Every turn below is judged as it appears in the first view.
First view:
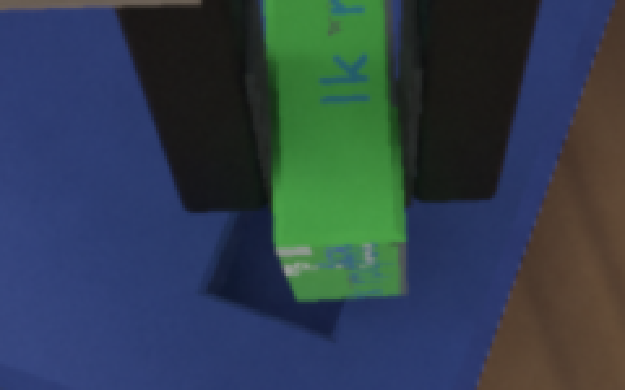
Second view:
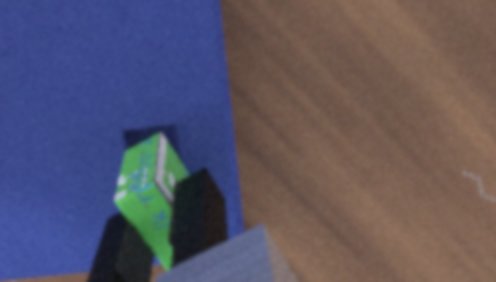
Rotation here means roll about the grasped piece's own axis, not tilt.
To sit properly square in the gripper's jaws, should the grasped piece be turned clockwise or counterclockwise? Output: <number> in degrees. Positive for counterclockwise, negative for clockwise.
0
